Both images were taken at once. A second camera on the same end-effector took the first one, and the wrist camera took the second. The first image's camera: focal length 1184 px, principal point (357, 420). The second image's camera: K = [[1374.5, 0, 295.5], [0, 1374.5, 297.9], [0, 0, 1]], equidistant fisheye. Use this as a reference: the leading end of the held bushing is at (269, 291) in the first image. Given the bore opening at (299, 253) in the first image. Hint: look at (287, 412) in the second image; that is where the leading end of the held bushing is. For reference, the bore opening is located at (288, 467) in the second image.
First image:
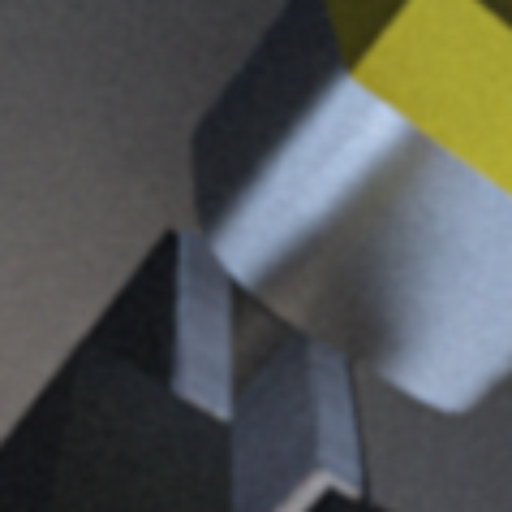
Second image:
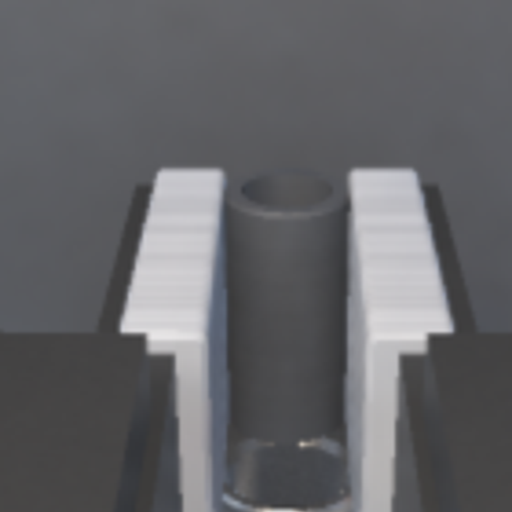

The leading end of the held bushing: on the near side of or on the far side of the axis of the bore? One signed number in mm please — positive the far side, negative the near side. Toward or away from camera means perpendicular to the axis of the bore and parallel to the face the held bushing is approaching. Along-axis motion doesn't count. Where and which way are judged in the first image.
0.1
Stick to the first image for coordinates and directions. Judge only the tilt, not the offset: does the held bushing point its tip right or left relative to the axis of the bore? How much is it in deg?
0°
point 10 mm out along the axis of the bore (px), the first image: (250, 311)
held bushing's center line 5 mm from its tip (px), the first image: (245, 319)
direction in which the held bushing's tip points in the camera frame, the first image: [0.63, -0.65, -0.44]
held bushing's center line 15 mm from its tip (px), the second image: (287, 272)
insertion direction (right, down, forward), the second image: [0.00, 0.90, 0.44]
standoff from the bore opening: 6.4 mm
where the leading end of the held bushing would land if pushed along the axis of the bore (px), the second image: (287, 467)
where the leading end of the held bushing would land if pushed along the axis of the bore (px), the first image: (300, 254)
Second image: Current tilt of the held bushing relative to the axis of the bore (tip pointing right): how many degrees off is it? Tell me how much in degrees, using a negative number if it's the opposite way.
0
